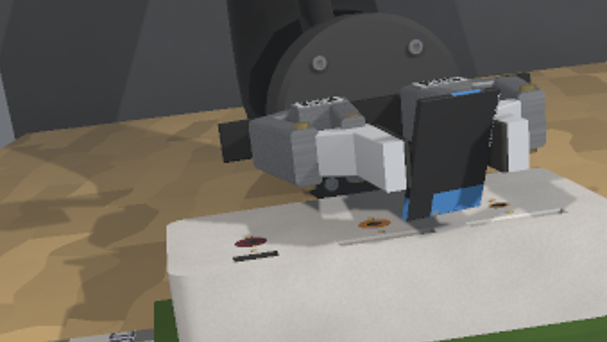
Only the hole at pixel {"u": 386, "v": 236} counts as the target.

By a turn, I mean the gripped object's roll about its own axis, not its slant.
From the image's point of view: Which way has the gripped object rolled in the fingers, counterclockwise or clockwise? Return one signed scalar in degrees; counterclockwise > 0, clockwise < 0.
19
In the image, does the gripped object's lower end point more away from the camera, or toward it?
Away
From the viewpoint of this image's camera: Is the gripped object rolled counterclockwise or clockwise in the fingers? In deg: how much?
19° counterclockwise
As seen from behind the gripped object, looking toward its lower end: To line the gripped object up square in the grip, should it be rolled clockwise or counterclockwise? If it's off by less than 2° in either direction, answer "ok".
Clockwise
